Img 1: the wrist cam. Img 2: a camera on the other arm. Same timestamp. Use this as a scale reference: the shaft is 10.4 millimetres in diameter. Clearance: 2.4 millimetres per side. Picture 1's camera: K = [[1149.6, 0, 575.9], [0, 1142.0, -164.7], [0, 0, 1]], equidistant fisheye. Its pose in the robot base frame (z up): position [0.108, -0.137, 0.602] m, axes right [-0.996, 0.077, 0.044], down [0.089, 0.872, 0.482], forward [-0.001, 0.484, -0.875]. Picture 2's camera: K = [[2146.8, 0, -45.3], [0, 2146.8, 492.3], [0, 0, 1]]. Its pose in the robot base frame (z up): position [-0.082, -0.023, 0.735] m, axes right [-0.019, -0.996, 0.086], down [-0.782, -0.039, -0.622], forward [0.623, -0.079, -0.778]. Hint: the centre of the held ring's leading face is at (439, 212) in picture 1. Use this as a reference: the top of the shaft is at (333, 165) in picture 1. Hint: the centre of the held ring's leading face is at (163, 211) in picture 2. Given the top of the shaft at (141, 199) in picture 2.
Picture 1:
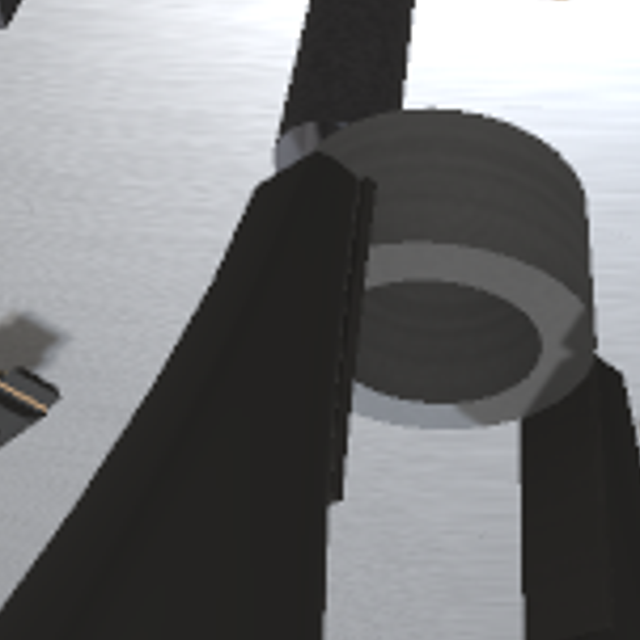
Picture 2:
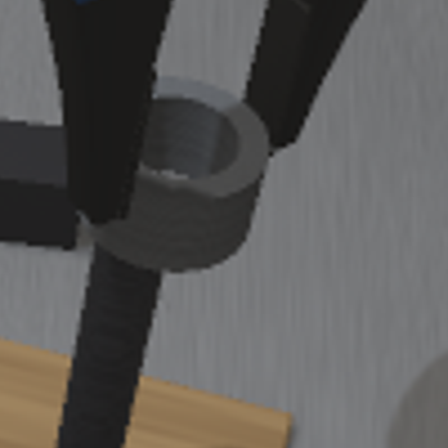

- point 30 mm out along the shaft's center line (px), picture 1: (287, 476)
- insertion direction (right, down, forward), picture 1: [-0.04, -0.48, 0.88]
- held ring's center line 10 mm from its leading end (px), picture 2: (176, 154)
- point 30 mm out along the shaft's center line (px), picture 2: (178, 25)
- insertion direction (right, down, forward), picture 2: [-0.09, 0.62, 0.78]
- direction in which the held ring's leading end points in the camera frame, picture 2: [-0.09, 0.62, 0.78]
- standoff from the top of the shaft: 7 mm
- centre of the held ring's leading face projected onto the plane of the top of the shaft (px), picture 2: (155, 249)
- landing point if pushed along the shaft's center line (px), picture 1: (443, 150)
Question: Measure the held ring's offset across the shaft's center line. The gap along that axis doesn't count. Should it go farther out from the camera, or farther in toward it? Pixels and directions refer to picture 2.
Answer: Farther out from the camera, 9 mm.
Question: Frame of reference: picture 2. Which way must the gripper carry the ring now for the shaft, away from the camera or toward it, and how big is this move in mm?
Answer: Away from the camera, 9 mm.
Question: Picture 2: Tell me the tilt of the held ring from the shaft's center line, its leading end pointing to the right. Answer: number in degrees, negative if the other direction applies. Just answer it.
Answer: 0
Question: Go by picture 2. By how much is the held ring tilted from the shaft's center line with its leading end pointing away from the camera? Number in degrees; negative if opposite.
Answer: 0
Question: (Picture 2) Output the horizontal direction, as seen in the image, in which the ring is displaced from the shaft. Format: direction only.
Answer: right
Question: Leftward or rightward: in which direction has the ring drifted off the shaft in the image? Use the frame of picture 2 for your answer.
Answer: Rightward
